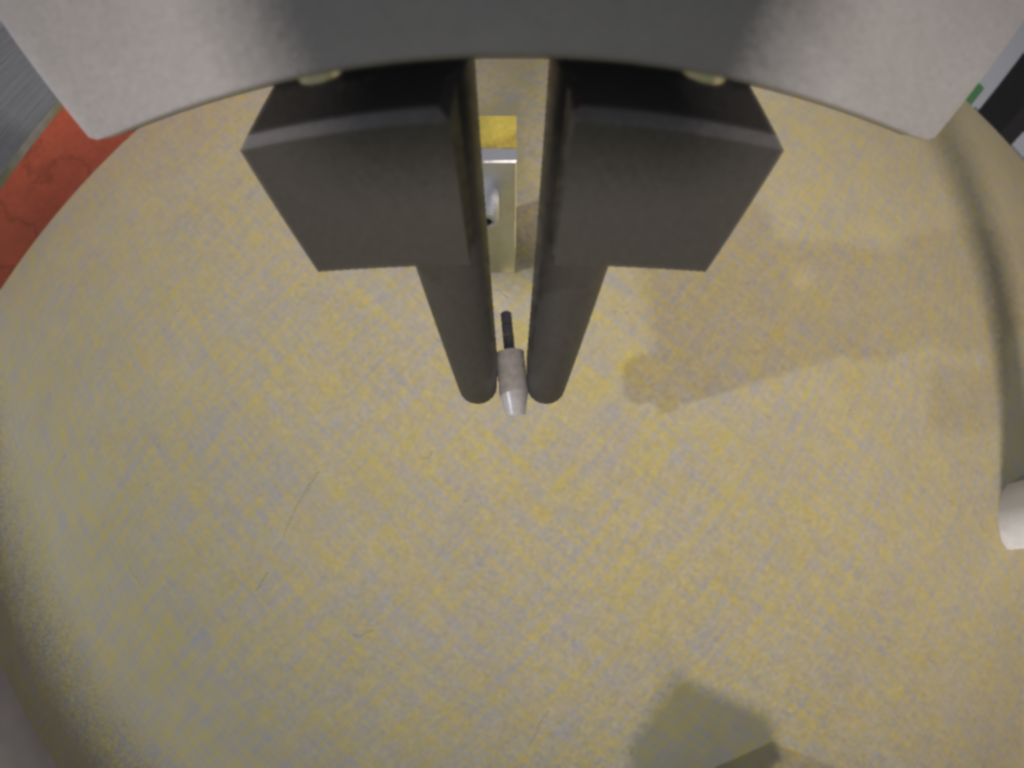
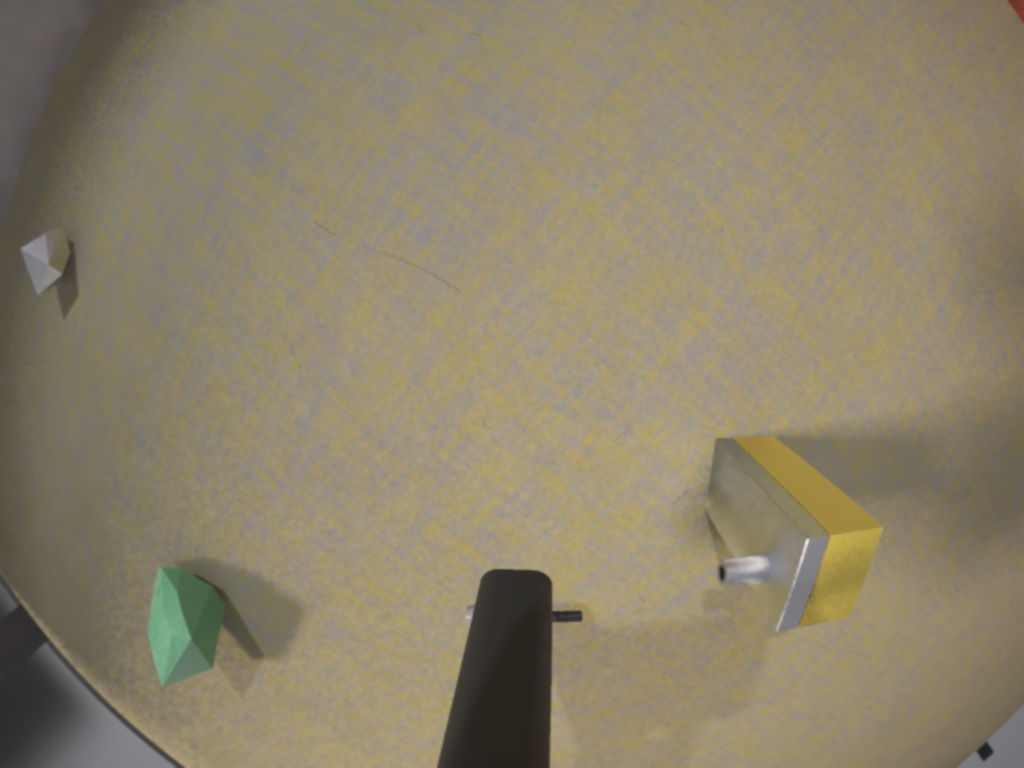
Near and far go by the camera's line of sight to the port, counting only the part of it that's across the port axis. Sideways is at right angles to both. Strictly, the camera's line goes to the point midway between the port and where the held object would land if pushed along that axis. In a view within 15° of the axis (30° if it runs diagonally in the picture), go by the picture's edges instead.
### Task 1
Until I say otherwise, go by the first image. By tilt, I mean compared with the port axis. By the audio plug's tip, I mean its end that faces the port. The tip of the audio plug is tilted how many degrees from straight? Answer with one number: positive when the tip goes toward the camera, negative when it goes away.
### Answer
+4°

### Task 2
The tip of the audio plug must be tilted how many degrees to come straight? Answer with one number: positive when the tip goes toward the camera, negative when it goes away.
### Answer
-4°

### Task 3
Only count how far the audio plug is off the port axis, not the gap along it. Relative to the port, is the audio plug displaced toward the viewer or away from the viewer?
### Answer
Toward the viewer

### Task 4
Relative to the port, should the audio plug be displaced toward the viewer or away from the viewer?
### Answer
Away from the viewer

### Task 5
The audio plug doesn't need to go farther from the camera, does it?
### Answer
Yes, it does.

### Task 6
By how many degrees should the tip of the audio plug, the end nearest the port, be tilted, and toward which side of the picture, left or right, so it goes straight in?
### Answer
6° to the right

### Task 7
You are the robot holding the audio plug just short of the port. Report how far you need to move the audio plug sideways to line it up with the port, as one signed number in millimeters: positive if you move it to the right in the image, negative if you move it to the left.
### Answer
-7.3 mm
